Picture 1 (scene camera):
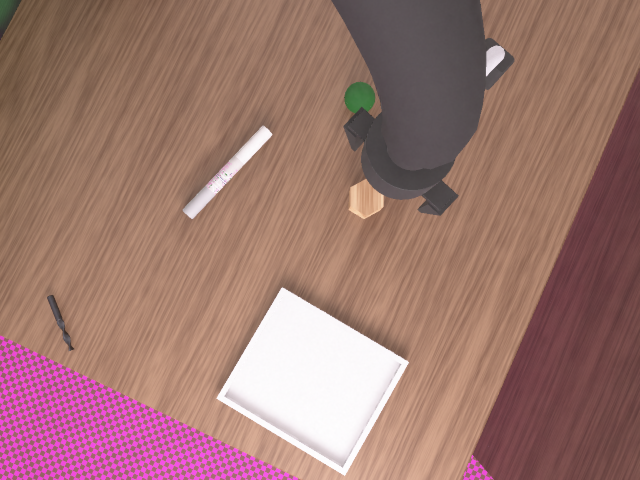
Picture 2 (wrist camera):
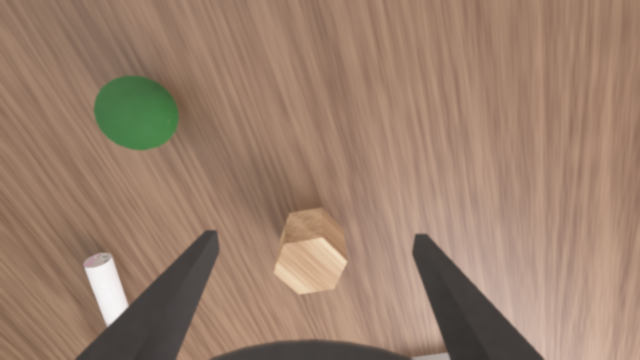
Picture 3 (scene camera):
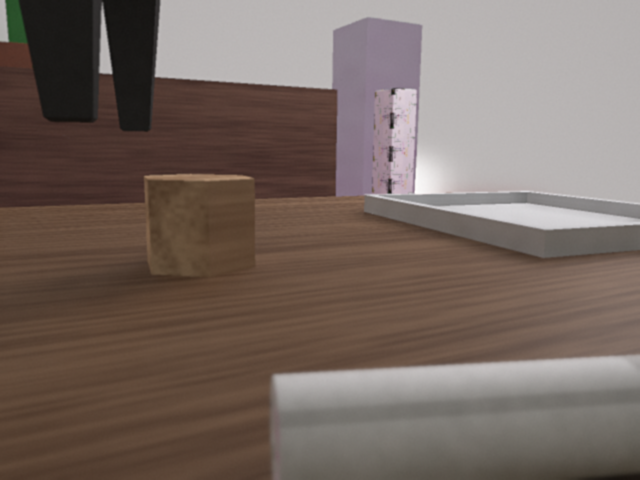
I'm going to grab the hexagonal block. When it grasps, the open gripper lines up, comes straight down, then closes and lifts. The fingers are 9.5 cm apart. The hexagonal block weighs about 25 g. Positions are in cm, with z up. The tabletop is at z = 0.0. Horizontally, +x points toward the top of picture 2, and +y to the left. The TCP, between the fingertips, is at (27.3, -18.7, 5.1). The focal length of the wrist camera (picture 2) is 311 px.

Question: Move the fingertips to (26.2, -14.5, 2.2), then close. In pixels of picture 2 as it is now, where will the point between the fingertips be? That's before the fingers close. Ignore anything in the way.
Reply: (244, 226)

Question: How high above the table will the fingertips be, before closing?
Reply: 2.2 cm

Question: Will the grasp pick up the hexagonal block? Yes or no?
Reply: No
